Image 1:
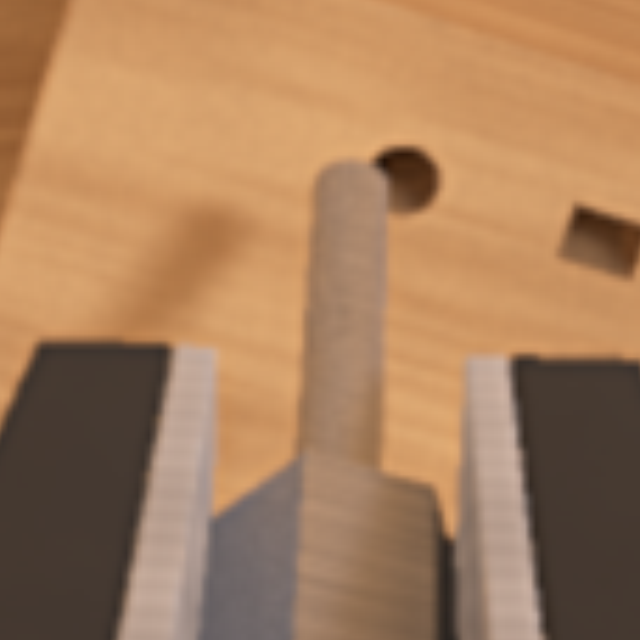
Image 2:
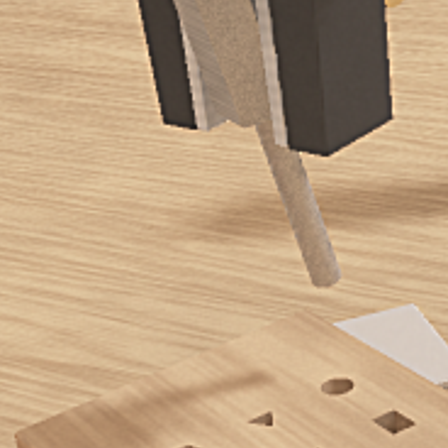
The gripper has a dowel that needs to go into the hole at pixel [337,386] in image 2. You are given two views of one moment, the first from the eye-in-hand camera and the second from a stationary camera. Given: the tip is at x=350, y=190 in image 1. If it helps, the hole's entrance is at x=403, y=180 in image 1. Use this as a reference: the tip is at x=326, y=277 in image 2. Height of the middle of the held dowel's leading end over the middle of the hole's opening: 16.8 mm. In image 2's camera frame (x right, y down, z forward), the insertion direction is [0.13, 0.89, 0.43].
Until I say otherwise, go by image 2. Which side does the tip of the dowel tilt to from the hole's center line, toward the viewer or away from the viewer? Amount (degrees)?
away, 10°

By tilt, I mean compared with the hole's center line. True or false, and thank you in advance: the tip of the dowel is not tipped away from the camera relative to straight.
False

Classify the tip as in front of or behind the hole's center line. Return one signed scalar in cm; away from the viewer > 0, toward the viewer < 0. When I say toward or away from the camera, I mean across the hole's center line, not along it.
0.64

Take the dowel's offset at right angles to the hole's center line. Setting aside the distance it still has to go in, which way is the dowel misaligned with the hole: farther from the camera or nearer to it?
Farther

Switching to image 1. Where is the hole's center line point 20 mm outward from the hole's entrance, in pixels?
x=406, y=280

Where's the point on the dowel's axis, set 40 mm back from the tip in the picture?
x=332, y=609

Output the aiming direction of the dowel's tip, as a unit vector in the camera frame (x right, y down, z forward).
[0.01, -0.48, 0.88]

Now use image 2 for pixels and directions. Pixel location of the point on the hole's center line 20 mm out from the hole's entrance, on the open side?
x=323, y=278

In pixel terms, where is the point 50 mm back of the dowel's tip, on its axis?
x=233, y=19

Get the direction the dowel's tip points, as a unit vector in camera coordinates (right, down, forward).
[0.29, 0.77, 0.57]

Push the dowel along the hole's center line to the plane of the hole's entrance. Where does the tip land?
x=338, y=367

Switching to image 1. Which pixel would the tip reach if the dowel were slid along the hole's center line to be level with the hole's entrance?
x=352, y=113

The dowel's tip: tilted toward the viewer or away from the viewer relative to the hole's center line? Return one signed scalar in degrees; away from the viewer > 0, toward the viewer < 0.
-14

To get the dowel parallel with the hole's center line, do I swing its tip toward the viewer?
no
